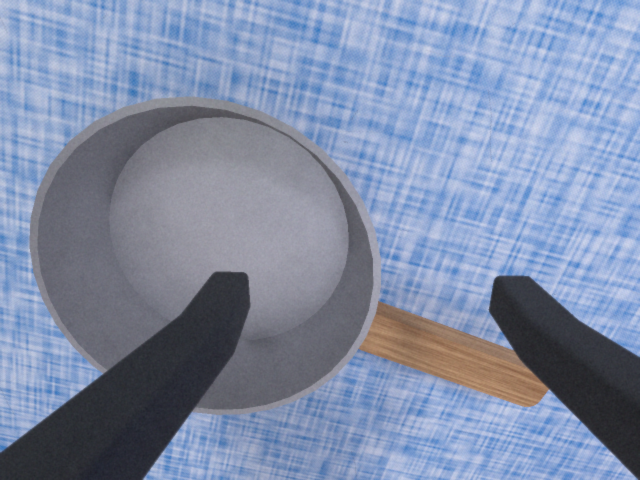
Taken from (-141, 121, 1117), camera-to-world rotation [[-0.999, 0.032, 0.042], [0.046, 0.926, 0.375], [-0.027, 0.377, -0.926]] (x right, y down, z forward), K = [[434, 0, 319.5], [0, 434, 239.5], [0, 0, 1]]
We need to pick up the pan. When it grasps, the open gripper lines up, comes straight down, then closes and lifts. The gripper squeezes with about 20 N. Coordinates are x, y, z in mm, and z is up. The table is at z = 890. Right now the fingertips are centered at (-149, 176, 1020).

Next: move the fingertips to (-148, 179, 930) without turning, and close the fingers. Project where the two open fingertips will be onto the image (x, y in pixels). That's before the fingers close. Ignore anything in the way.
(284, 199) and (420, 201)

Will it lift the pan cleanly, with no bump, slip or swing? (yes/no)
no

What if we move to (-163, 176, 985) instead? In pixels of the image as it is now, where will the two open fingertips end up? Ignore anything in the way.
(311, 238) and (499, 240)

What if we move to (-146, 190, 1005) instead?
(254, 309) and (458, 312)

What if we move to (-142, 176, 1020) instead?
(223, 292) and (464, 296)

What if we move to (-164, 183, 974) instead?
(318, 245) and (489, 247)

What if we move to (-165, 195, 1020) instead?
(316, 351) and (545, 356)

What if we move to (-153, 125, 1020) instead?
(242, 79) and (535, 80)

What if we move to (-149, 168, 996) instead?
(261, 228) and (465, 230)
